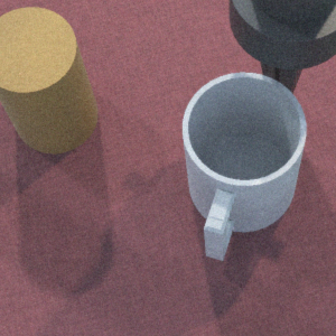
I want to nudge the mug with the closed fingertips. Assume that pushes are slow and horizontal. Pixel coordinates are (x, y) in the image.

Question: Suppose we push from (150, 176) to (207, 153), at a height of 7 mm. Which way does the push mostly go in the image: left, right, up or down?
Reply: right

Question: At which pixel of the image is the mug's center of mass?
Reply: (240, 168)

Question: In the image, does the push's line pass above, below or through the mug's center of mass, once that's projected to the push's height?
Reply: Above it

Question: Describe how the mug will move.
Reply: It slides, and turns clockwise by about 30° (seen from above).
